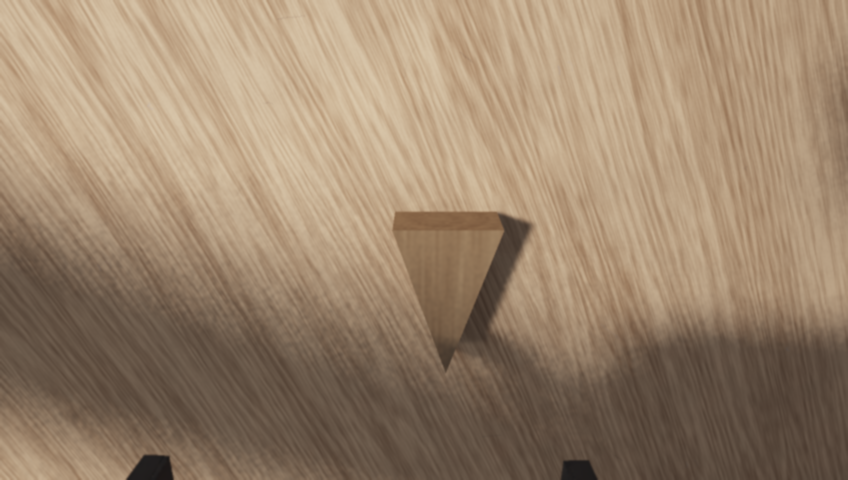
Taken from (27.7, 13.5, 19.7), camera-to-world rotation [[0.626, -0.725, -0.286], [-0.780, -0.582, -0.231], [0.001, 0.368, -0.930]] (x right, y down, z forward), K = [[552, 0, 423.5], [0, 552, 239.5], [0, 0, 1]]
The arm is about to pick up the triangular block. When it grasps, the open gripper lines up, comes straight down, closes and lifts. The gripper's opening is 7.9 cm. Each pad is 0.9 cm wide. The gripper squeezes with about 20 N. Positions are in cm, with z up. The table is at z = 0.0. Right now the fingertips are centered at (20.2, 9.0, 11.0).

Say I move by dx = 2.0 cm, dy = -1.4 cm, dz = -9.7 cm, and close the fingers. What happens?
It's held firmly, and lifts cleanly.

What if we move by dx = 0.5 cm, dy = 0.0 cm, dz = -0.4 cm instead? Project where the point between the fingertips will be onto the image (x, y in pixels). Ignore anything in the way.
(383, 447)

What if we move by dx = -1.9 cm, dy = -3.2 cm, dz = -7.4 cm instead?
(426, 390)

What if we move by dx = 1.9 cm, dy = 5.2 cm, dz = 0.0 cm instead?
(190, 264)

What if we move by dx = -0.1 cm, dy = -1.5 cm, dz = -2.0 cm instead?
(422, 447)
